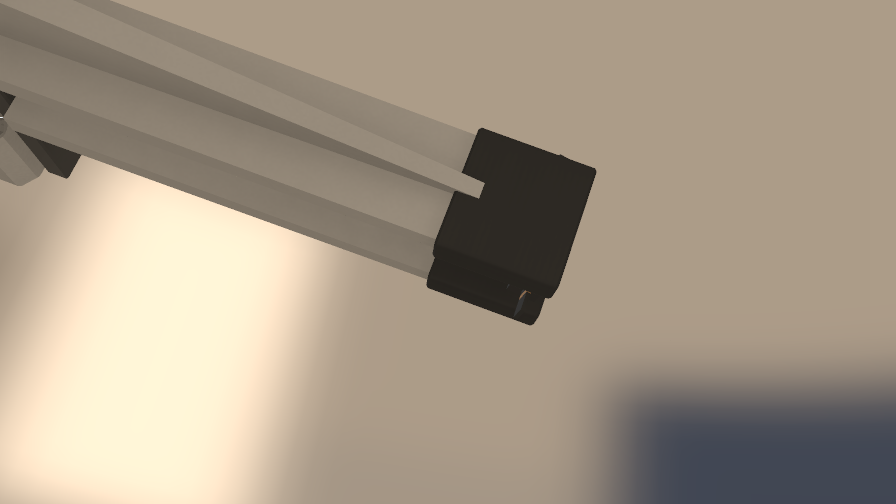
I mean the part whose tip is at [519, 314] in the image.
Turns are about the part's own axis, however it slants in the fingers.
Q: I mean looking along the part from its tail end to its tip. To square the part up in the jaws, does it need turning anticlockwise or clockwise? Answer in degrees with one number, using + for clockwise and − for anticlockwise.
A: 10
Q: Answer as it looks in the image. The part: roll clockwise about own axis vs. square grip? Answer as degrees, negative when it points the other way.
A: 10
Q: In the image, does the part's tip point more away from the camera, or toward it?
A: toward
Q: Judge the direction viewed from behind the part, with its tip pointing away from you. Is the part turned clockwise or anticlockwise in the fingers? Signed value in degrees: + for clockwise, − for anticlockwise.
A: -10
